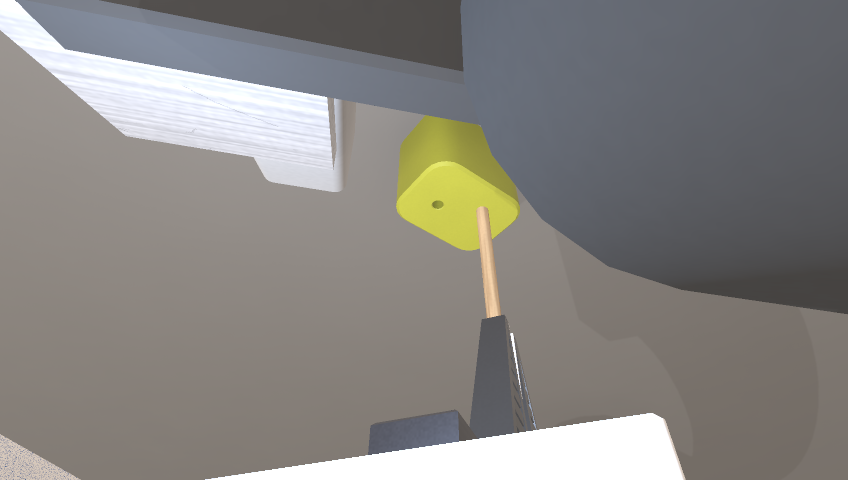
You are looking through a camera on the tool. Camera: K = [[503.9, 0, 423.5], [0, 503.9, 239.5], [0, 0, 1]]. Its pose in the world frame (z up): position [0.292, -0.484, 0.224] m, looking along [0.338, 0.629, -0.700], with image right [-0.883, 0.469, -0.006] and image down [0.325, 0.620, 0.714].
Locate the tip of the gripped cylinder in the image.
(482, 210)

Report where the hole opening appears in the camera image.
(437, 205)

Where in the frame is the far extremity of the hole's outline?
(438, 209)

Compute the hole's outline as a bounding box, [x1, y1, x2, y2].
[432, 201, 443, 209]

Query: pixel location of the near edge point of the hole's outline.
(437, 201)

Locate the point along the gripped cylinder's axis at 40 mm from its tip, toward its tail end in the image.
(492, 300)

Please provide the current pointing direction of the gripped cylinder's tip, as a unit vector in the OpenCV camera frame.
[0.01, -0.71, 0.70]

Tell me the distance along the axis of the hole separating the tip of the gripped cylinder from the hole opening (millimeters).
20.7 mm

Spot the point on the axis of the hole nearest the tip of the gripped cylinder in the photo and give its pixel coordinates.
(438, 241)

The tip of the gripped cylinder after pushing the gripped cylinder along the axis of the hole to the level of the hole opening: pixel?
(478, 174)

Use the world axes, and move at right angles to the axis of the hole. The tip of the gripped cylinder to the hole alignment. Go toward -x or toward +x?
+x

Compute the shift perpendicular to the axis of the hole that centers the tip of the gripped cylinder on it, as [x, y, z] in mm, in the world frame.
[20.8, 6.9, 0.0]

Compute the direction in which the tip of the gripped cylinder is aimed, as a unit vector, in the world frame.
[0.00, 0.00, -1.00]

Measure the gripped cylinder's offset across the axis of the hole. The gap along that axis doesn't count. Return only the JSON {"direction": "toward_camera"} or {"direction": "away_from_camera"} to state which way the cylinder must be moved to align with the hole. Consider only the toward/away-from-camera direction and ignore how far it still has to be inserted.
{"direction": "away_from_camera"}

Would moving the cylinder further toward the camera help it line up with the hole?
No

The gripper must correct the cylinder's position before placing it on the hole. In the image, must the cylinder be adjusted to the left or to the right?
To the left

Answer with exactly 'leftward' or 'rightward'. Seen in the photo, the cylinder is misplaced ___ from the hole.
rightward

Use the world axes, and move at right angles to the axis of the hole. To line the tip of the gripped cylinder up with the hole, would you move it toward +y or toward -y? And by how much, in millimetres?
+y, 6.9 mm
